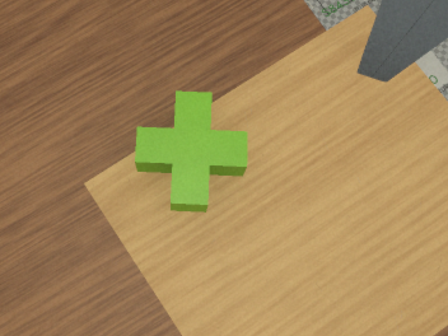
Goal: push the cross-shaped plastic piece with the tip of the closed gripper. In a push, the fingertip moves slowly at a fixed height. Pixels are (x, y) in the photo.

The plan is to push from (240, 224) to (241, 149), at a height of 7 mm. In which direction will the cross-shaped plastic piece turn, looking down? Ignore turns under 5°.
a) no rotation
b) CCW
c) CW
b

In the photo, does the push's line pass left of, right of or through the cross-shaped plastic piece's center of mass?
Right of it

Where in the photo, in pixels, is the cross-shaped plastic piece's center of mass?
(191, 152)

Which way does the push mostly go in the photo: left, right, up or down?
up
